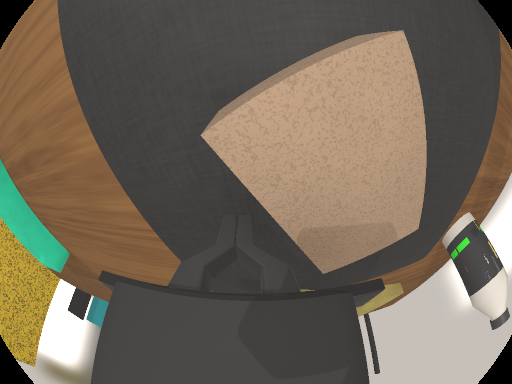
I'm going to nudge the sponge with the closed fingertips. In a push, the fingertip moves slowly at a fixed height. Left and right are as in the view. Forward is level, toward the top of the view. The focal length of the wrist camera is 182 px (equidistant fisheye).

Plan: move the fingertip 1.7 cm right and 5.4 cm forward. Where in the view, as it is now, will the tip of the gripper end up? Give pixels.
(273, 131)

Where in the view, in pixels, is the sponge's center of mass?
(349, 179)

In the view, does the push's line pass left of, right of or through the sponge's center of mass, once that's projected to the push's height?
Left of it

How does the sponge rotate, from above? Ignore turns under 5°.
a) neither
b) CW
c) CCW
b
